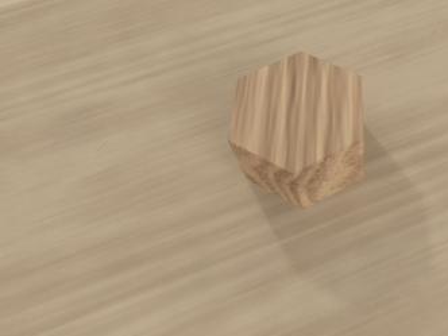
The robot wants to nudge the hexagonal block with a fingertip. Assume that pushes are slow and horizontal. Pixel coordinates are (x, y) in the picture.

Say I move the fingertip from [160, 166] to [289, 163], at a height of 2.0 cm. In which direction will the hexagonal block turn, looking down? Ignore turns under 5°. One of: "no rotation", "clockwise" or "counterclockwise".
counterclockwise
